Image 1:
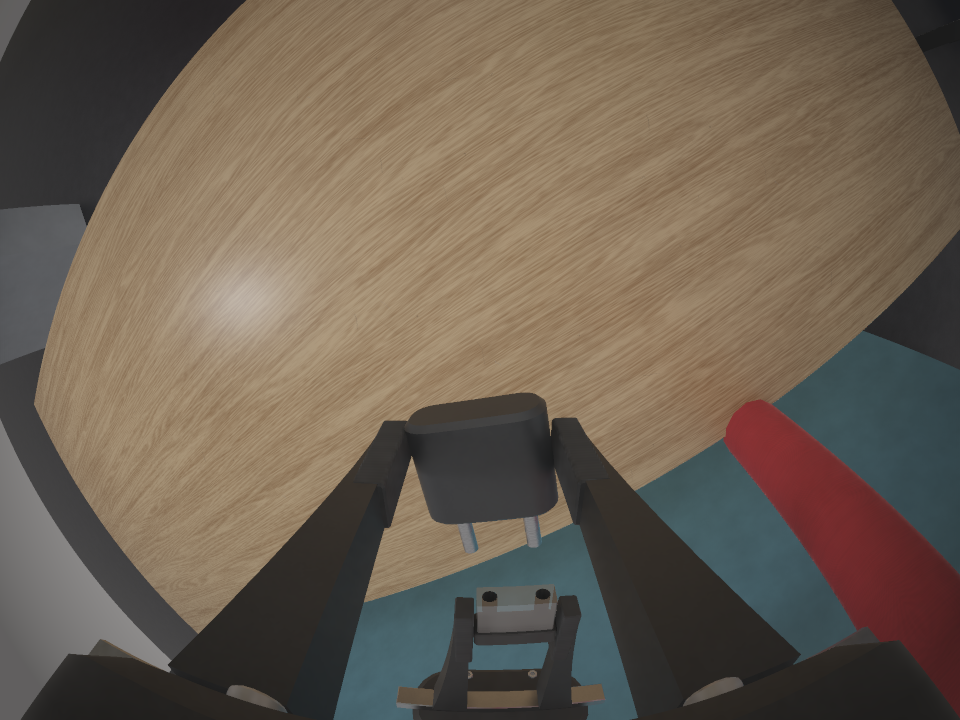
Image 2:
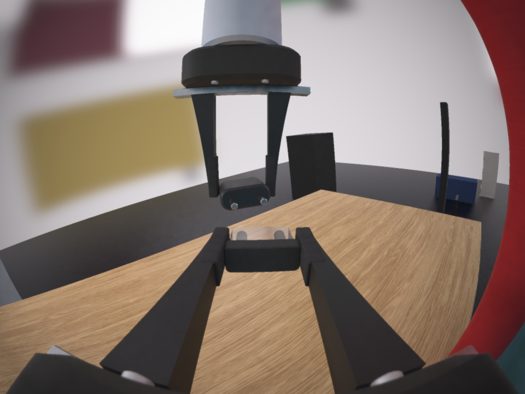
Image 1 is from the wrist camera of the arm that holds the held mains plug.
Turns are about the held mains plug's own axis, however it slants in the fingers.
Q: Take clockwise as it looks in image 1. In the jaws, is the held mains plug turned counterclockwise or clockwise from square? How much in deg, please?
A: Clockwise, 6°
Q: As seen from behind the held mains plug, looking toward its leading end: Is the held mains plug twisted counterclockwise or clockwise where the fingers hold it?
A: Clockwise
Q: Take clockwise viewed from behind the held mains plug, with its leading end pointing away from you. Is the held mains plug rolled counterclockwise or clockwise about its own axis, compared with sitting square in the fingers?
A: Clockwise
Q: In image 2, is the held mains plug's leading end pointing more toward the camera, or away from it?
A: Toward
